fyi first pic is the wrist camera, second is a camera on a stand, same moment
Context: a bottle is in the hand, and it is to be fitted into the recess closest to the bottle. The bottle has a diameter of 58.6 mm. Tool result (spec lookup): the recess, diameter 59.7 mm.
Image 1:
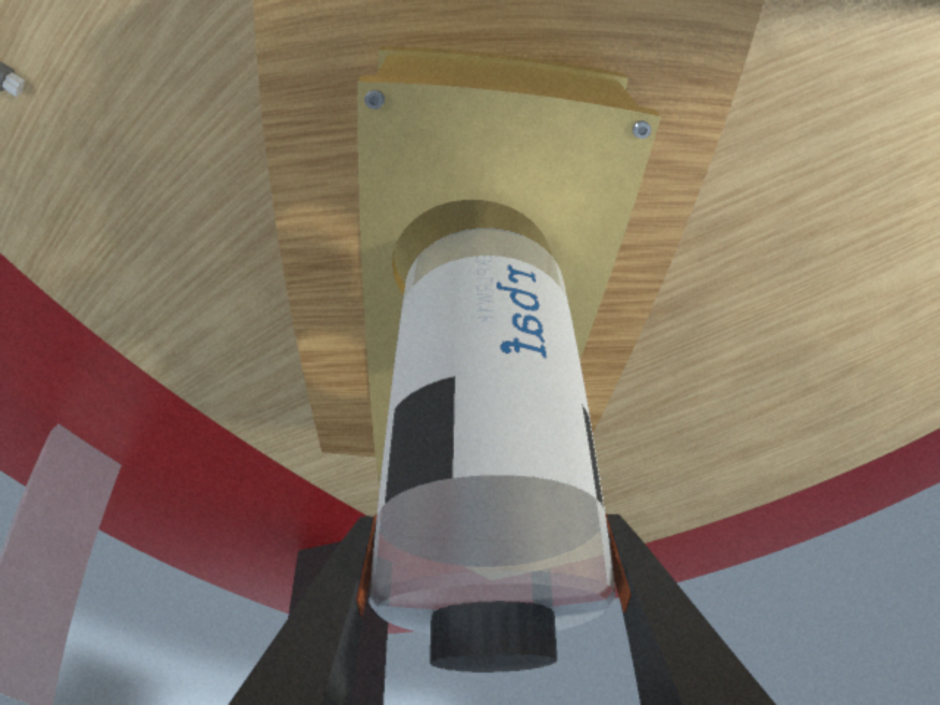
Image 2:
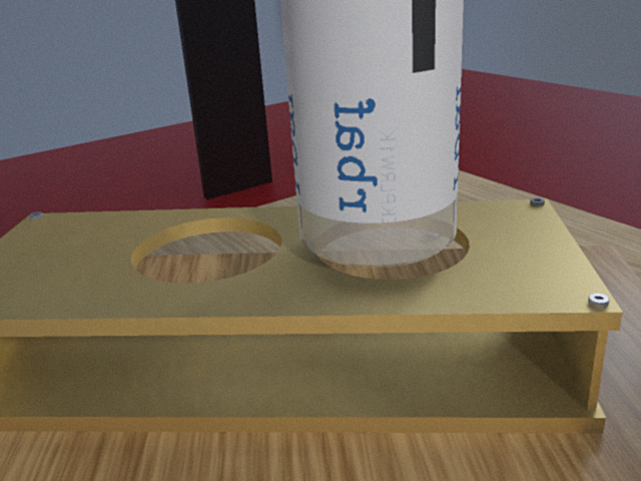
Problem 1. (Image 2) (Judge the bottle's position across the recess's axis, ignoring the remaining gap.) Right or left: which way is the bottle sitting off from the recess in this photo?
left
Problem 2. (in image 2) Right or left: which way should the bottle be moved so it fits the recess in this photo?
right
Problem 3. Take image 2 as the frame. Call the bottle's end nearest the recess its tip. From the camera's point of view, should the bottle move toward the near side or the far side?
Toward the far side.
